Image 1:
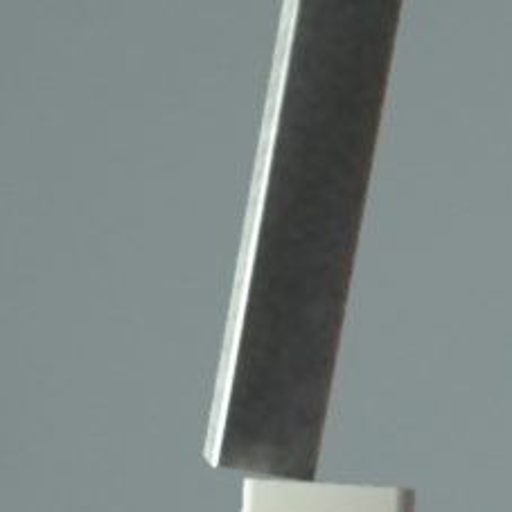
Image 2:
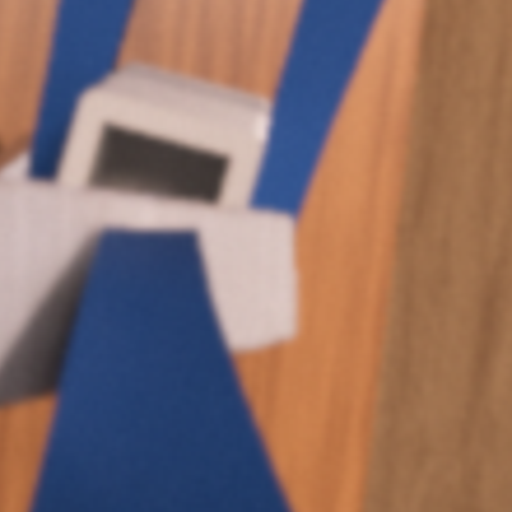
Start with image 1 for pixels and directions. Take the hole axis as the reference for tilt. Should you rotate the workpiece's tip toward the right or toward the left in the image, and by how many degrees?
Toward the right, 7°
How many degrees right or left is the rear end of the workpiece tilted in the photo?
7° right.
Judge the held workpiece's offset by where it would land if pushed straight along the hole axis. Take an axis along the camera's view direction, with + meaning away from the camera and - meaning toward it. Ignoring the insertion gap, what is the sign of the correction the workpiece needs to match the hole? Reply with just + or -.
-
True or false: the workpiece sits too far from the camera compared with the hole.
True
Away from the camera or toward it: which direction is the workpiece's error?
Away from the camera.
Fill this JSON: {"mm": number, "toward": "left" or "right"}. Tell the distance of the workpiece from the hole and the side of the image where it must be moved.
{"mm": 7.5, "toward": "right"}
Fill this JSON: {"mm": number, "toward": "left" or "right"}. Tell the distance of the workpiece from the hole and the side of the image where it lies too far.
{"mm": 7.5, "toward": "left"}
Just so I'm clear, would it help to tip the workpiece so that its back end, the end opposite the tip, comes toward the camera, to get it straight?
No
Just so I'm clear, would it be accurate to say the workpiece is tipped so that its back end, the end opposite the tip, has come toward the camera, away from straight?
Yes
